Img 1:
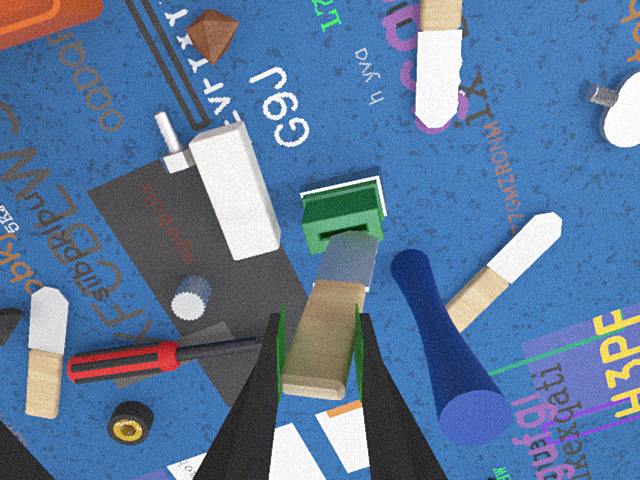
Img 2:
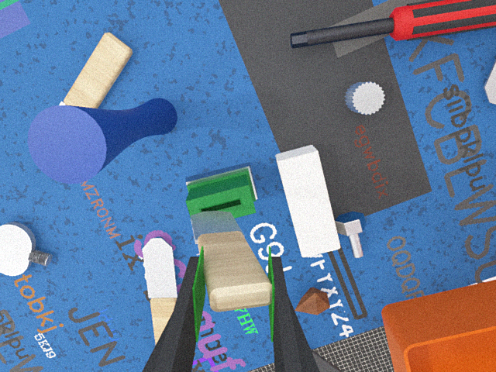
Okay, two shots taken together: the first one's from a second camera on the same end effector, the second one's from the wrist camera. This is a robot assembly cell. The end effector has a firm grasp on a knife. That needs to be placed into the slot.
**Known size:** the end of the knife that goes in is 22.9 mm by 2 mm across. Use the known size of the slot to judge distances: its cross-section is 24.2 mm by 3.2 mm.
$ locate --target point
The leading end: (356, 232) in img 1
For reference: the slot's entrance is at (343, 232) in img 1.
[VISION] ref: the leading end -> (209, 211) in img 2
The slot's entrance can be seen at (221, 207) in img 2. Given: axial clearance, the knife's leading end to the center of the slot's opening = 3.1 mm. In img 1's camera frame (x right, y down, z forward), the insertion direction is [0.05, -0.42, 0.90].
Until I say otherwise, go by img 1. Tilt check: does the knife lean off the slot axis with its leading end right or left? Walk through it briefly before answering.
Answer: Leading end at (356, 232)
50 mm back along its center line: (340, 286)
If it were straight, that would be at (358, 282)
The difference has a component of 18.0 px left
At about 2.46 px/mm, that's 18.0 / 2.46 = 7.3 mm
Its rear end leans asin(7.3 / 50) = 8° that way, so its leading end points right
Answer: Right

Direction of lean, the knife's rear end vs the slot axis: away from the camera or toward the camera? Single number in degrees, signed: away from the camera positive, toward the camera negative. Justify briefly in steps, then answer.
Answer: Leading end at (356, 232)
50 mm back along its center line: (340, 286)
If it were straight, that would be at (358, 282)
The difference has a component of 4.5 px away from the camera
At about 2.13 px/mm, that's 4.5 / 2.13 = 2.1 mm
Its rear end leans asin(2.1 / 50) = 2° that way, so its leading end points toward the camera
Answer: 2

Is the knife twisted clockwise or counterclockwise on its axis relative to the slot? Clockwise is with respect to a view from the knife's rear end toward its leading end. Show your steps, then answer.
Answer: Across its leading end, its midline runs from (349, 231) to (364, 232)
Matched to the slot, that would run from (349, 233) to (364, 230)
So it's rolled about 13° clockwise
Answer: Clockwise

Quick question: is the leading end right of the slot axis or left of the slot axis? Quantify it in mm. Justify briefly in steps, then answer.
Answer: Leading end at (356, 232), slot at (343, 232)
Gap along the axis ≈ 3.1 mm
Pushed straight in, it lands at (356, 229)
Its miss has a component of 13.7 px right
Scale that way ≈ 1.99 px/mm
Offset = 13.7 / 1.99 = 6.9 mm
Answer: 6.9 mm right
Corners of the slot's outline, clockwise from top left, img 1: (319, 234), (365, 224), (367, 230), (320, 240)
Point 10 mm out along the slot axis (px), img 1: (342, 240)
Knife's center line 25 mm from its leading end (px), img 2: (214, 223)
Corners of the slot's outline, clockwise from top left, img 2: (200, 209), (239, 199), (241, 204), (202, 214)
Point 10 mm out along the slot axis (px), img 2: (220, 212)
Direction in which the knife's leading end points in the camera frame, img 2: [-0.20, -0.19, 0.96]
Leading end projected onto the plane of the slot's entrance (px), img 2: (209, 210)

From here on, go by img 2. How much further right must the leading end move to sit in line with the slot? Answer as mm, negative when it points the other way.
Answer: 6.6

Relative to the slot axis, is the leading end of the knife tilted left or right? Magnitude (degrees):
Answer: 8 deg left

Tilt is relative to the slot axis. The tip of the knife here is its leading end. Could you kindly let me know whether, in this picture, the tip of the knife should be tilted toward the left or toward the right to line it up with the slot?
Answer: The tip should be tilted toward the right.
